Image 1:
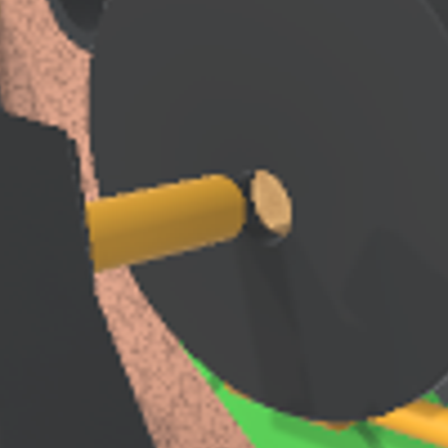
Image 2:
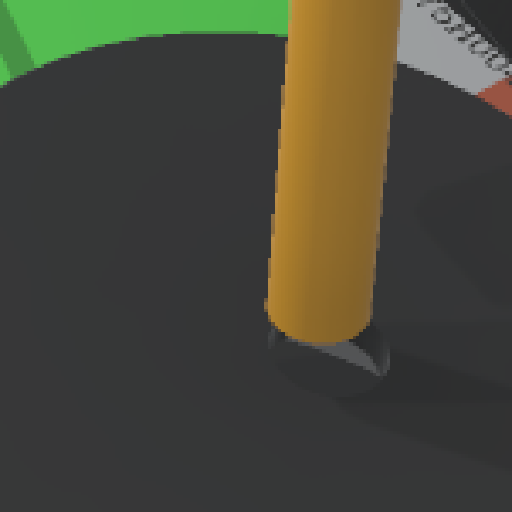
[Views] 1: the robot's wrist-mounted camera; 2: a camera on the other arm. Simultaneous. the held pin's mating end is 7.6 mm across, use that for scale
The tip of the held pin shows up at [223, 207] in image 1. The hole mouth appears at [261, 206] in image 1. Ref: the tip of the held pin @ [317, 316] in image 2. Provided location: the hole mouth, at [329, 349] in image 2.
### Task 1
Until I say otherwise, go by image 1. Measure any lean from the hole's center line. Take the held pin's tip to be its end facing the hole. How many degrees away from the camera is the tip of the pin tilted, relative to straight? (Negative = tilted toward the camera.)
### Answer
7°
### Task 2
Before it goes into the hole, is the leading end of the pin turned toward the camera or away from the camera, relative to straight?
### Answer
away
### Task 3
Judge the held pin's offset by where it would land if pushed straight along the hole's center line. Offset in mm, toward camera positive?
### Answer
-1.0 mm
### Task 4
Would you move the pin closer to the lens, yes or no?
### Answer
Yes
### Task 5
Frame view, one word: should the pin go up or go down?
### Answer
down
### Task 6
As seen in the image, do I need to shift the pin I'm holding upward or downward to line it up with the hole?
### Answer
downward
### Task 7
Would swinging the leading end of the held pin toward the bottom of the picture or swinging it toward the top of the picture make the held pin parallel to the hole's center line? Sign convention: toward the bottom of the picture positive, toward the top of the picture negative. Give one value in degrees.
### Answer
-5
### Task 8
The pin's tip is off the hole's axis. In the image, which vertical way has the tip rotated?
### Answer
Down
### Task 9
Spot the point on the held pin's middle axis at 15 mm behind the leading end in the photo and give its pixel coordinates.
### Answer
[133, 227]
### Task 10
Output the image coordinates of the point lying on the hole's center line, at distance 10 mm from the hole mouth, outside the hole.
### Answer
[201, 230]
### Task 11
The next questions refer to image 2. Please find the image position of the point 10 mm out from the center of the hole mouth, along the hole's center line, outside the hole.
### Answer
[351, 259]
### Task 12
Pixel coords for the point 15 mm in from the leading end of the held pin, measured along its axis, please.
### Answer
[332, 157]
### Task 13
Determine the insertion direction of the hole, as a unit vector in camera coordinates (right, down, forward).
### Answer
[-0.08, 0.74, 0.67]
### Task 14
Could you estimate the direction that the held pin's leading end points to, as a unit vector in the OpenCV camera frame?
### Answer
[0.00, 0.82, 0.57]
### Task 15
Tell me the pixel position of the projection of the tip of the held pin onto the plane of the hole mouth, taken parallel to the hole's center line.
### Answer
[307, 357]
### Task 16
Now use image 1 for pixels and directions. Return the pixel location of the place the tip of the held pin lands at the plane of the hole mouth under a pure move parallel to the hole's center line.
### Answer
[250, 196]
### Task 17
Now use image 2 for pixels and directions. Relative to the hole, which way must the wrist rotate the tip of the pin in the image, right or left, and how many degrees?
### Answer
Left, 6 degrees
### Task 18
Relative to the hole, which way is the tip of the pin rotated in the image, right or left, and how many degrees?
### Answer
Right, 6 degrees
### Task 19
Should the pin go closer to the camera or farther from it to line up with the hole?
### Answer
Farther
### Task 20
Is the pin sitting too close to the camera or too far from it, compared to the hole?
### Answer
Too close
